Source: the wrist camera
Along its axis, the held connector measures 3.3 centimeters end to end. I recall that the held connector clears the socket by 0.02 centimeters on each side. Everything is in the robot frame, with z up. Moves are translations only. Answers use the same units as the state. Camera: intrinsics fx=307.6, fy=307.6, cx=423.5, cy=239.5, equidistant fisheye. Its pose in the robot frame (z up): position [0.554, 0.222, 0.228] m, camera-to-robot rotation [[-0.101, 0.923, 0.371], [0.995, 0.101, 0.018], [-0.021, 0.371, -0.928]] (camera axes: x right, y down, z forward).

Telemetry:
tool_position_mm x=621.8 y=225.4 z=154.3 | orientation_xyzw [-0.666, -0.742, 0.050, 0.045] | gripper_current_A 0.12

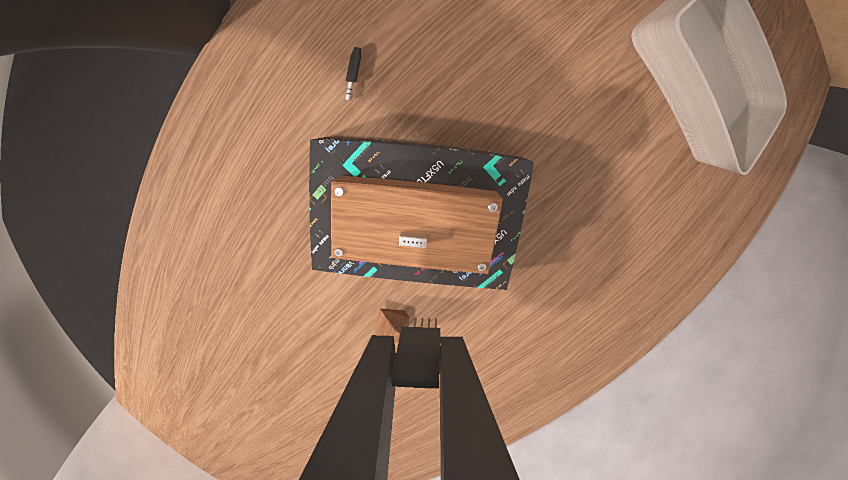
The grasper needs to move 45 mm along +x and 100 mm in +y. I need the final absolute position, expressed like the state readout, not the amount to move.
x=666.8 y=325.4 z=154.3

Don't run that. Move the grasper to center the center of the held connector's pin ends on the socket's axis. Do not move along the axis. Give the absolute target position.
x=621.6 y=217.8 z=154.3
